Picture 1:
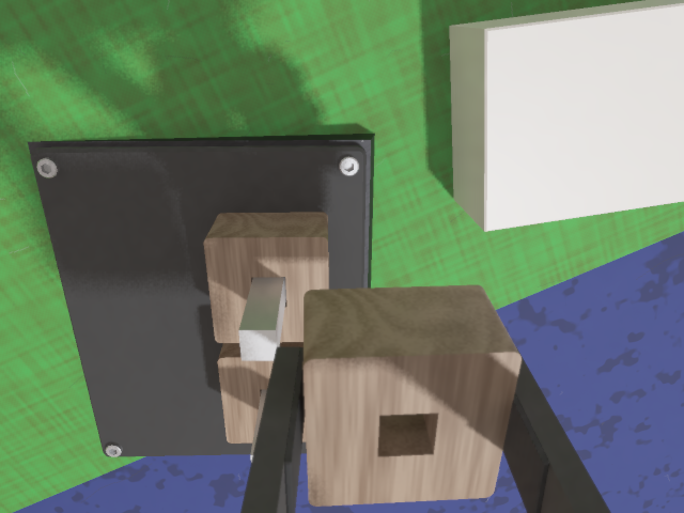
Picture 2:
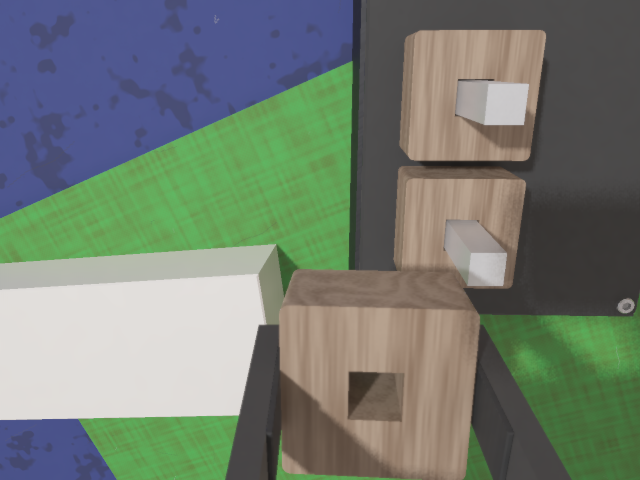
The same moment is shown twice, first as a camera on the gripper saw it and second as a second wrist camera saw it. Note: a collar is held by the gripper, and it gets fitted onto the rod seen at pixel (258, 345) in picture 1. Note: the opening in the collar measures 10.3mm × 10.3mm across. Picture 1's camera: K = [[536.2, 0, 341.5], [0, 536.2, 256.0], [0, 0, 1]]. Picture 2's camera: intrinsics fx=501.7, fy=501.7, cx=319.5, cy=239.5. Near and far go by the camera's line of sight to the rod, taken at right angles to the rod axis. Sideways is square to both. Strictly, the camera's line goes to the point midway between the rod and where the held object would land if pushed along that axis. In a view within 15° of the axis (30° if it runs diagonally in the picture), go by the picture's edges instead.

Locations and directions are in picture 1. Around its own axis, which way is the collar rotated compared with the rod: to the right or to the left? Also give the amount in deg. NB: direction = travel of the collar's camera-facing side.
0.0°

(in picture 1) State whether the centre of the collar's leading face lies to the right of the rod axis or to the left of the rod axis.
Right

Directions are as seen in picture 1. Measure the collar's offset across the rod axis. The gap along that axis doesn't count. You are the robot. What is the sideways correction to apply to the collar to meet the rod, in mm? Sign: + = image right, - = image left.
-30.6 mm

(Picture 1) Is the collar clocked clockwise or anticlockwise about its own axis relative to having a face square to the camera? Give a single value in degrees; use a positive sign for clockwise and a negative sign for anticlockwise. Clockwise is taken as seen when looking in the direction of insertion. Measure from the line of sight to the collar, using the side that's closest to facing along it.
+12.2

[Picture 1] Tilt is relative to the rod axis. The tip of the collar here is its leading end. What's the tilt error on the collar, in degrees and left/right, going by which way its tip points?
2.1° left

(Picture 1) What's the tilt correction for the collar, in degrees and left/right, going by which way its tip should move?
2.1° right

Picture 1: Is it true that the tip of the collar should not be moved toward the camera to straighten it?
Yes

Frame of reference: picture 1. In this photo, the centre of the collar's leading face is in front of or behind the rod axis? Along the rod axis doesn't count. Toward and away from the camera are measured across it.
In front

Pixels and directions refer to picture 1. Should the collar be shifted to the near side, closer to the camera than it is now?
No

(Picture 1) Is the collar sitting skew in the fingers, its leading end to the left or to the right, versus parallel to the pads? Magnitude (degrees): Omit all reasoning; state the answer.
Left, 3.5°

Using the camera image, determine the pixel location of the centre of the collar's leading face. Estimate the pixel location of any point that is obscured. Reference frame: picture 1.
(390, 358)

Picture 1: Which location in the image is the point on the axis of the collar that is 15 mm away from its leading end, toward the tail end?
(401, 409)

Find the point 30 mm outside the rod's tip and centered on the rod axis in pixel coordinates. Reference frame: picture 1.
(241, 429)

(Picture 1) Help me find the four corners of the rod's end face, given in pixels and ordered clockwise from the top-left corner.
(238, 330), (275, 329), (277, 360), (241, 360)

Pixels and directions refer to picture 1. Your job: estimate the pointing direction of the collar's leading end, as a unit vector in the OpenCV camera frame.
[-0.06, -0.48, 0.88]

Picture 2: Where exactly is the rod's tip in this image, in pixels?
(487, 269)

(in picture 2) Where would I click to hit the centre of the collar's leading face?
(371, 344)

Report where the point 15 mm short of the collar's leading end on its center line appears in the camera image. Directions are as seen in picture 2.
(374, 379)

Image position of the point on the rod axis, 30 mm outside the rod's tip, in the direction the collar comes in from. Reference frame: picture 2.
(529, 325)

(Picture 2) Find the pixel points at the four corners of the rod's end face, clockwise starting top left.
(470, 252), (507, 253), (502, 286), (467, 285)

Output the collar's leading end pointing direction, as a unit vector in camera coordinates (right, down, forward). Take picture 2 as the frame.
[0.06, -0.26, 0.96]

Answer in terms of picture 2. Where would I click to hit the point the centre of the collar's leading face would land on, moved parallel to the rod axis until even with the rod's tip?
(365, 304)

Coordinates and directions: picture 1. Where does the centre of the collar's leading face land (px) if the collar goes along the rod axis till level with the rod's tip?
(381, 308)

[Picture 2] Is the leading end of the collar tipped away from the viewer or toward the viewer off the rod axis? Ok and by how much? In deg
Away, 4.3°

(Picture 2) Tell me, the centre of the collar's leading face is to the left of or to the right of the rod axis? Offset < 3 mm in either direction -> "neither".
Left

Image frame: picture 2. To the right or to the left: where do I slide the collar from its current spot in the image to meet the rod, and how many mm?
To the right, 32.5 mm
